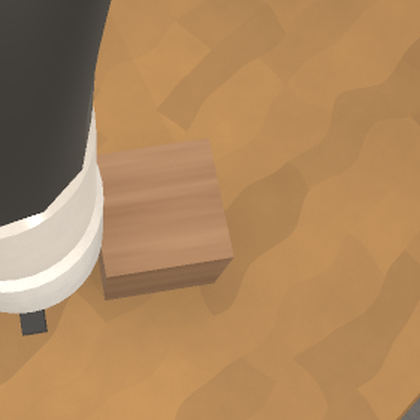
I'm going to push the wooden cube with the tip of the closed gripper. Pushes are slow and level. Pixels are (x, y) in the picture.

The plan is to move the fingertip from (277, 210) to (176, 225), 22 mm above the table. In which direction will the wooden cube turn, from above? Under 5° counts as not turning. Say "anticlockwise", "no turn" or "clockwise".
no turn
